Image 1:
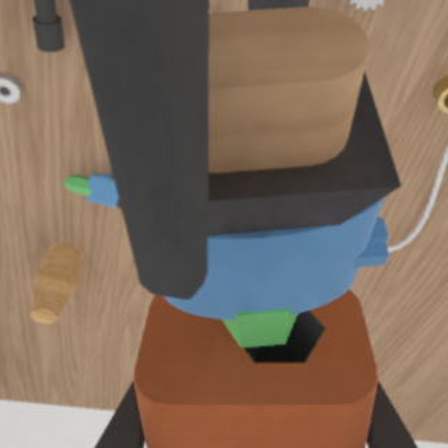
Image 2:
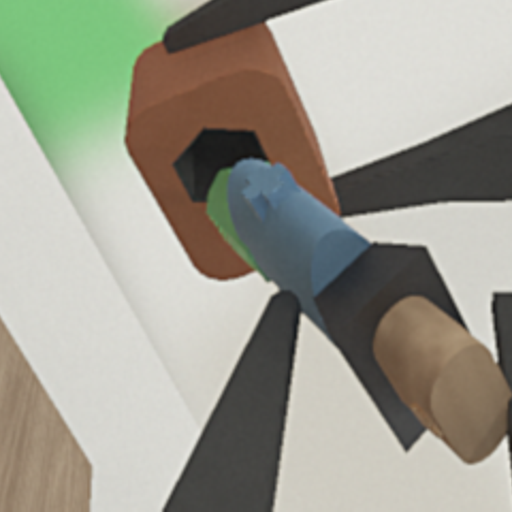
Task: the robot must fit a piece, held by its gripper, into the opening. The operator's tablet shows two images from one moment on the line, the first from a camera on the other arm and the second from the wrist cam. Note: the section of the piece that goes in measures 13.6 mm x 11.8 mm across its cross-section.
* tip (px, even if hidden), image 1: (259, 322)
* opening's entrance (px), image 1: (277, 328)
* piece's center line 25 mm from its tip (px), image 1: (259, 254)
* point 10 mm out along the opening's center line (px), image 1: (279, 284)
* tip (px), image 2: (230, 186)
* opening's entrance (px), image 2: (223, 166)
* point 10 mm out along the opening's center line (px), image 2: (226, 203)
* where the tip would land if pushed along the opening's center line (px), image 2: (230, 181)
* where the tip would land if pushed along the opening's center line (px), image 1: (259, 328)
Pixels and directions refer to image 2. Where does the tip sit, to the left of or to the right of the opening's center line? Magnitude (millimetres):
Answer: 0.8 mm right
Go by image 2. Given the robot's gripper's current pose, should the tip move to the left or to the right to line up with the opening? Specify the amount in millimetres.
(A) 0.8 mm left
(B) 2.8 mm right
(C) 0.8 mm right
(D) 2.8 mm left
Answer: A
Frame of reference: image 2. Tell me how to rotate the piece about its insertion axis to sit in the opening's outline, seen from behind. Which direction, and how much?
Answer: Clockwise, 4.9 degrees
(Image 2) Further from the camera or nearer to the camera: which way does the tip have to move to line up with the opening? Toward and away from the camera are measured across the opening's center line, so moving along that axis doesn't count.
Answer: nearer
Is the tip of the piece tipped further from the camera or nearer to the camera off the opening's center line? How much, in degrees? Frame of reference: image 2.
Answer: 7.0 degrees further
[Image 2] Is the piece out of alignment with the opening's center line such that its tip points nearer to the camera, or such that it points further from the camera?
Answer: further
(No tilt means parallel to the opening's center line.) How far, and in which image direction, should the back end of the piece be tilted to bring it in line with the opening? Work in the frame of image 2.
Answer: 22.1° to the left
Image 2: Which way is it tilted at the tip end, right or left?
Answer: left
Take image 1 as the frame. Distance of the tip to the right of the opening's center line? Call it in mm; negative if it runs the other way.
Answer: -3.2
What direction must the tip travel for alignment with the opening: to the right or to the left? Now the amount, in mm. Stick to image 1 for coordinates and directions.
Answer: 3.2 mm right
